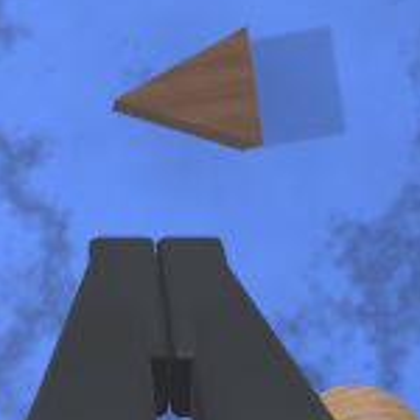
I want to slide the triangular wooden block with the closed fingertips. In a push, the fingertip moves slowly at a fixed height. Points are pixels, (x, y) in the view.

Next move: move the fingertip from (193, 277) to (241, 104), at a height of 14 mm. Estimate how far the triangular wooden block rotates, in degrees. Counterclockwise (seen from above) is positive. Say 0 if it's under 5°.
39
